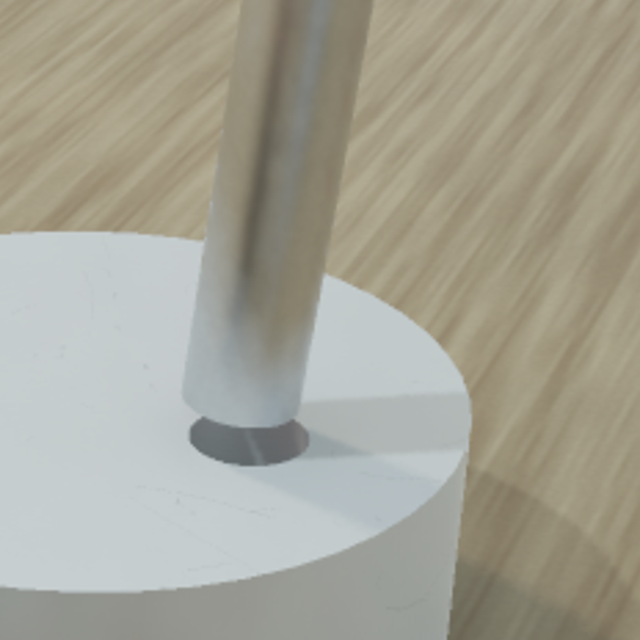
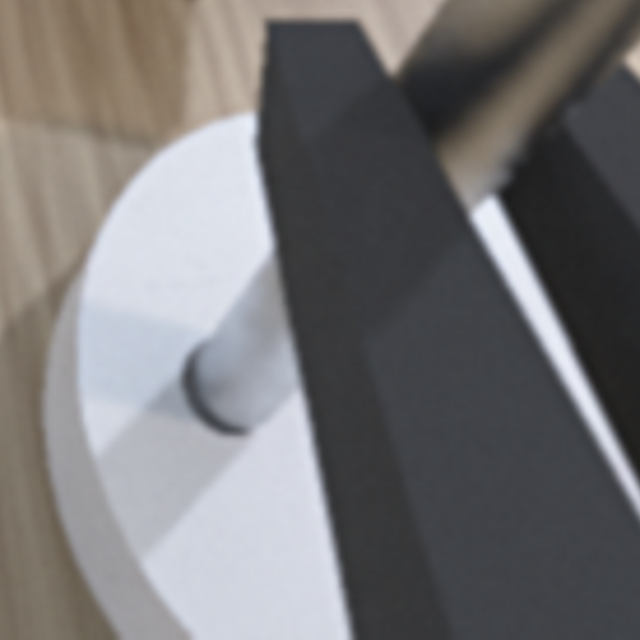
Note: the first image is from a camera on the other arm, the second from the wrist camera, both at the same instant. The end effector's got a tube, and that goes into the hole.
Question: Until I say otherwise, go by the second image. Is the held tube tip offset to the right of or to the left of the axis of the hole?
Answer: Right

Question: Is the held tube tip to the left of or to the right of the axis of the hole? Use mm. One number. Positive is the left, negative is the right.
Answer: -1

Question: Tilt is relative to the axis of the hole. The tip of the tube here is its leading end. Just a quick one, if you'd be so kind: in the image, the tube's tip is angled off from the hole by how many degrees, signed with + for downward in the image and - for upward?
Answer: -3°

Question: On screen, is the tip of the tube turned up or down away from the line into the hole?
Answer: up

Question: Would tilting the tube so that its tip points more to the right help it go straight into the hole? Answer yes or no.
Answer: no

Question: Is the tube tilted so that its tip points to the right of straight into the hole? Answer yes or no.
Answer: yes

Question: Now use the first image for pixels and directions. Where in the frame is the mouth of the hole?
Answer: (249,436)

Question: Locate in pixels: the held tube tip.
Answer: (240,399)

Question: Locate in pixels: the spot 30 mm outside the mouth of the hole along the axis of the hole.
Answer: (269,101)

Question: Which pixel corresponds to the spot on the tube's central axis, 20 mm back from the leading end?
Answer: (277,179)

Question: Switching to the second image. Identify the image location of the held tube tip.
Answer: (240,378)

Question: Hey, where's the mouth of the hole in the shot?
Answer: (224,386)

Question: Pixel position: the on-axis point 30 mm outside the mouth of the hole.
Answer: (297,305)

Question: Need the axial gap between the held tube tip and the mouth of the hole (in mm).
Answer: 3

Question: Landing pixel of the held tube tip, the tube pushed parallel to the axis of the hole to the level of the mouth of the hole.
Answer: (232,386)

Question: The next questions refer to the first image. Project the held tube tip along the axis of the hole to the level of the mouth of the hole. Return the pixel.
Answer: (238,434)
